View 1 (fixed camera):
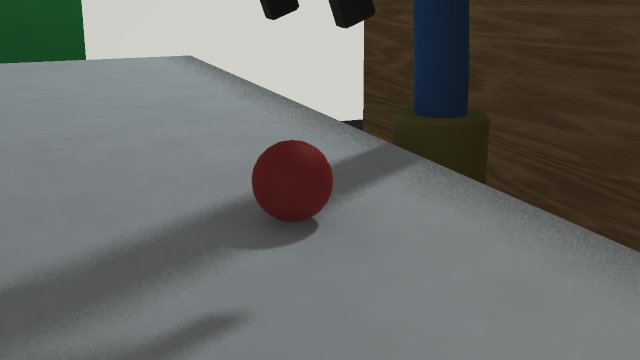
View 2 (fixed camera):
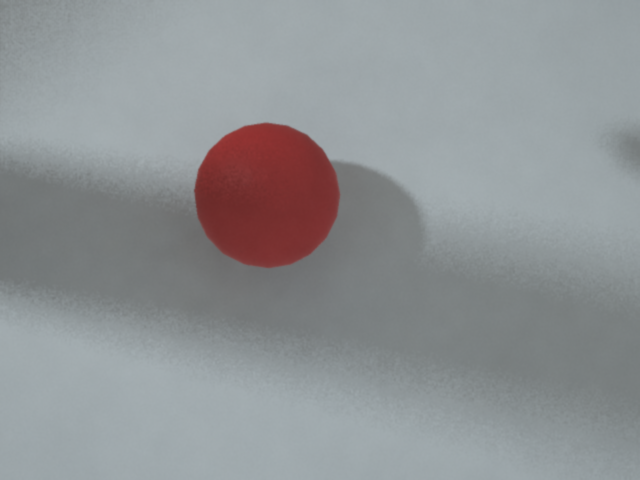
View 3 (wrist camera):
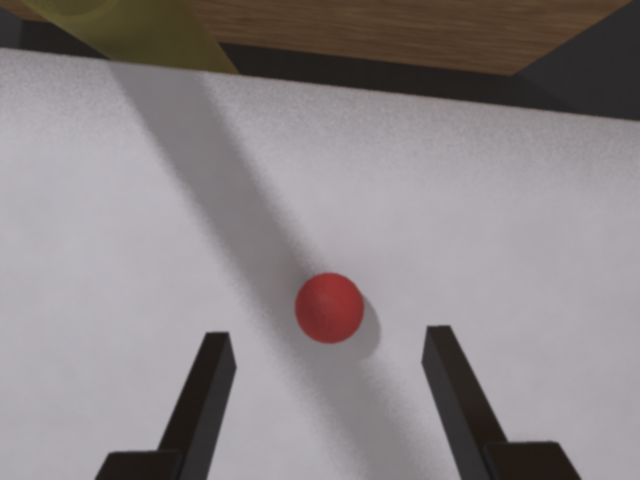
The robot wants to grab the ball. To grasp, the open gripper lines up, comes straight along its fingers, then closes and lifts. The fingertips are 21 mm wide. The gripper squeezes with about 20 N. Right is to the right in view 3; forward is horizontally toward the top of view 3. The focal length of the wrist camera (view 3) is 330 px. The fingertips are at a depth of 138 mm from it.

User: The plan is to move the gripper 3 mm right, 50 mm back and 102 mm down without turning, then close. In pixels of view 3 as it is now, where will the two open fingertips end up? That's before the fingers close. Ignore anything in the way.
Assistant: (276, 347) and (382, 344)

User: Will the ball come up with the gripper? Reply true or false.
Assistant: false

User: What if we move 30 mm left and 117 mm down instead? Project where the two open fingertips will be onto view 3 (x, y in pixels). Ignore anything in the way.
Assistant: (235, 276) and (337, 273)
